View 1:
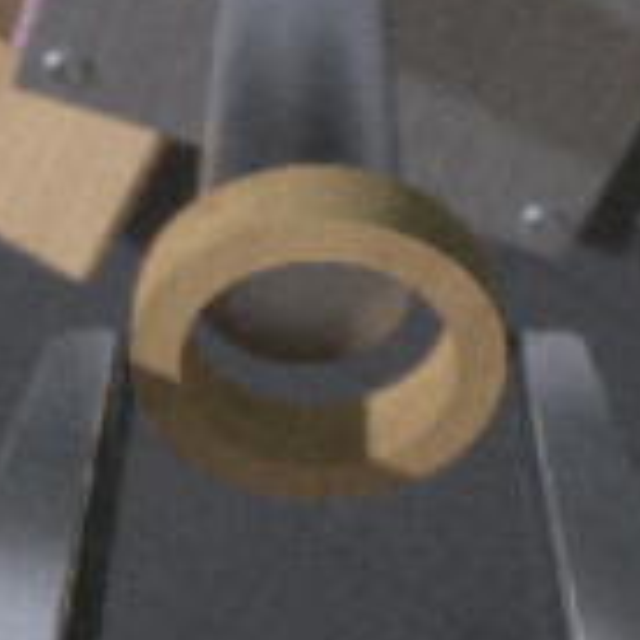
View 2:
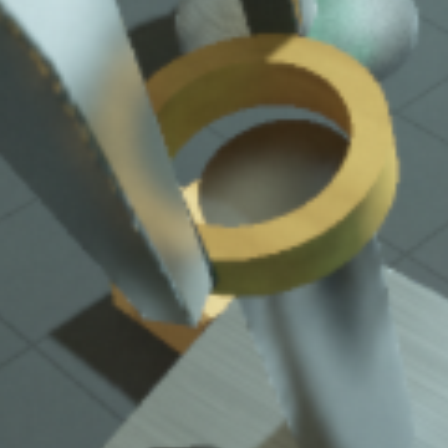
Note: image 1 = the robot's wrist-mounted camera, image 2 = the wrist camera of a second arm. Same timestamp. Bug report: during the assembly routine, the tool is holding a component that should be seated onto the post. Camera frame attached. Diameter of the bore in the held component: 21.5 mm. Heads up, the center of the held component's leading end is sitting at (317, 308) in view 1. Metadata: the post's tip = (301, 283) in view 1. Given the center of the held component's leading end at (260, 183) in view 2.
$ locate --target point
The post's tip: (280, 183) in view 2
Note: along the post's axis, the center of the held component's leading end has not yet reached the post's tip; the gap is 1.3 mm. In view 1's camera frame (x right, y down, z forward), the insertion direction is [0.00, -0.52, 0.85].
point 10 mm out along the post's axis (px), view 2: (260, 118)

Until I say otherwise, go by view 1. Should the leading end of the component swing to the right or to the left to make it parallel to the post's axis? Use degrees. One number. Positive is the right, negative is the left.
0

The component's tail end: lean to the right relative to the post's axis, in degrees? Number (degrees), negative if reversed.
0
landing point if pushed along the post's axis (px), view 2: (263, 191)

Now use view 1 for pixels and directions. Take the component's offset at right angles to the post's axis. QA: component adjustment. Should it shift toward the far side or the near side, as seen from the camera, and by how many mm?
Near side, 1.5 mm

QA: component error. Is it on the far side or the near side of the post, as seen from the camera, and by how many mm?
Far side, 1.5 mm
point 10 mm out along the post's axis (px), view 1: (300, 372)
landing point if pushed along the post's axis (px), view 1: (317, 297)

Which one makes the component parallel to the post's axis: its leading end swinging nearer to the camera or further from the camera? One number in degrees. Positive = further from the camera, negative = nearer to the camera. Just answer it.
0

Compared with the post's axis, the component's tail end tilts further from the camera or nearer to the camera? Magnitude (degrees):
0°
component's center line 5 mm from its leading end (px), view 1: (318, 352)
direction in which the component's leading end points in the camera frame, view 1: [0.00, -0.52, 0.85]
